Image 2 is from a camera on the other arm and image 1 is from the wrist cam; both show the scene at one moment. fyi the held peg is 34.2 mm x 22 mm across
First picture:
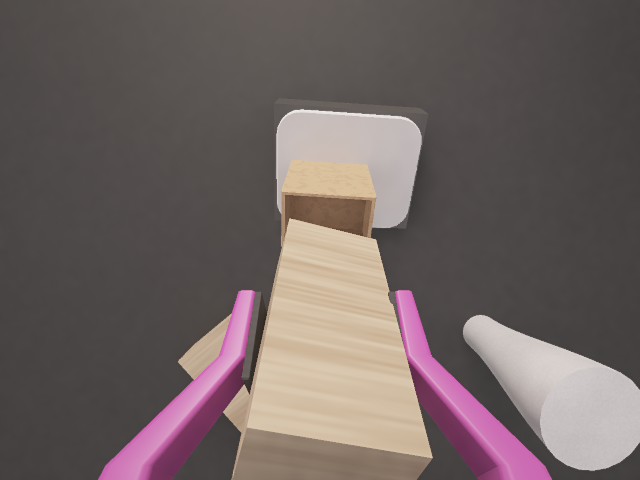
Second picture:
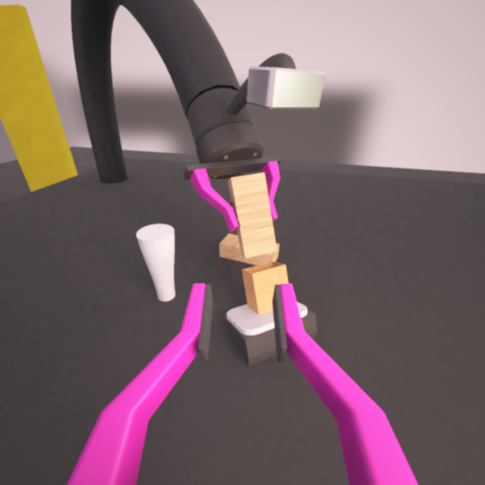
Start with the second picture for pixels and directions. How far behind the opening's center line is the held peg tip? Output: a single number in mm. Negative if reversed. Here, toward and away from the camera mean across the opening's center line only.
+5.2
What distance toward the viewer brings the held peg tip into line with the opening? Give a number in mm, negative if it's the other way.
+5.2
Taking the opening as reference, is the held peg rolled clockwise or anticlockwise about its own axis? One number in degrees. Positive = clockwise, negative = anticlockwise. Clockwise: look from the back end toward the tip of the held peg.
+12
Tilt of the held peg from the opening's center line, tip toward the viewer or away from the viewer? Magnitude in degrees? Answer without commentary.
0°
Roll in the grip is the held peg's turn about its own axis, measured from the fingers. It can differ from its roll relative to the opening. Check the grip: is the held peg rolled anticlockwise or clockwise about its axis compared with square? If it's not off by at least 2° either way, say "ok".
clockwise
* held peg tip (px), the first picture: (325, 252)
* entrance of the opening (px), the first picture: (326, 223)
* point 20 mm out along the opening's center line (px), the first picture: (326, 247)
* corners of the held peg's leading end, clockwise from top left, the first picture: (289, 218), (376, 239), (358, 284), (277, 265)
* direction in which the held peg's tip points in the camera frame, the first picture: [0.00, -0.48, 0.88]
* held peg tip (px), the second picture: (258, 253)
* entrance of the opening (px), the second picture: (263, 267)
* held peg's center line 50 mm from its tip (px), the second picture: (250, 206)
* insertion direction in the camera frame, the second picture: [0.16, 0.98, 0.14]
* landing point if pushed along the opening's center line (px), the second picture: (260, 266)
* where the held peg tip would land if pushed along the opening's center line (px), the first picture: (326, 235)
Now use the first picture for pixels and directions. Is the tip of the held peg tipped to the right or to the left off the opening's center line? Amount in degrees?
left, 1°
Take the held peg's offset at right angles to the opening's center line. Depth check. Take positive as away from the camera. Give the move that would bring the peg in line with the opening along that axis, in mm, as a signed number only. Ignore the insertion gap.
-5.8
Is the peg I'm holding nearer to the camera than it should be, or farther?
It's farther than it should be.
